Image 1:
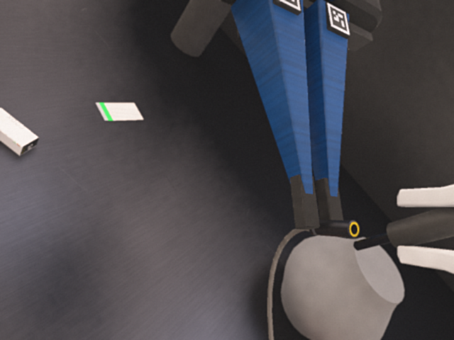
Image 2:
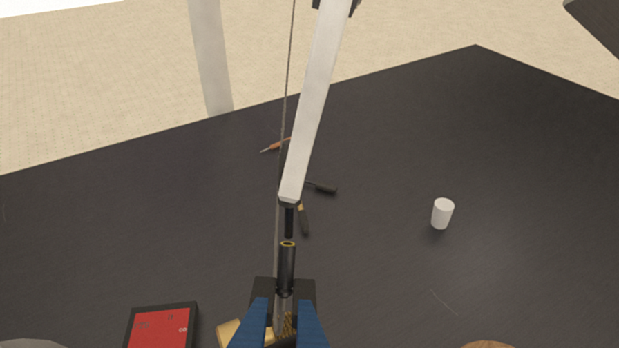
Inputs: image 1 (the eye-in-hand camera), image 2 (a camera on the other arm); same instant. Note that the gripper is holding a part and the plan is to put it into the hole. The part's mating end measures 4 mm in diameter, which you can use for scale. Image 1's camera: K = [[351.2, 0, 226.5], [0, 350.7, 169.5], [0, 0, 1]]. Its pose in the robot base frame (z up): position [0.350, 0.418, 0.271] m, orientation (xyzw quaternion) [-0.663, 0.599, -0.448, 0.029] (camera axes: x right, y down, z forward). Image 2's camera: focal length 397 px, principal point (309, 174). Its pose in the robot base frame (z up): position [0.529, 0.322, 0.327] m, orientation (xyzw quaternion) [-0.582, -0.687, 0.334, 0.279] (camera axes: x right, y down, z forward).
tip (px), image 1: (355, 246)
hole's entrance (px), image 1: (354, 229)
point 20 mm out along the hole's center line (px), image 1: (399, 231)
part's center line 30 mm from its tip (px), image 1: (426, 227)
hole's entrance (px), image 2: (287, 243)
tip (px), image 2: (288, 237)
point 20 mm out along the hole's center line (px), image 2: (291, 197)
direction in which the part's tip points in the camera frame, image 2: [-0.04, 0.90, 0.42]
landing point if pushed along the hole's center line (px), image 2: (288, 238)
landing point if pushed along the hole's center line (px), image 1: (354, 246)
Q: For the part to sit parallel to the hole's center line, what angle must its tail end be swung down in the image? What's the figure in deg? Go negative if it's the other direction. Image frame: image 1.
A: 17
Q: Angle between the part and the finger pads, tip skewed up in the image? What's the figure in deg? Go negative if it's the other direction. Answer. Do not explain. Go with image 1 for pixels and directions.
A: -18
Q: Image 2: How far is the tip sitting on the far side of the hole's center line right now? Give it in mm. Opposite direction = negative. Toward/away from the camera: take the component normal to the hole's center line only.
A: 7.0
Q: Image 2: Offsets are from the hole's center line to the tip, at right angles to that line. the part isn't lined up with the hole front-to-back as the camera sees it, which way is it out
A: back, away from the camera
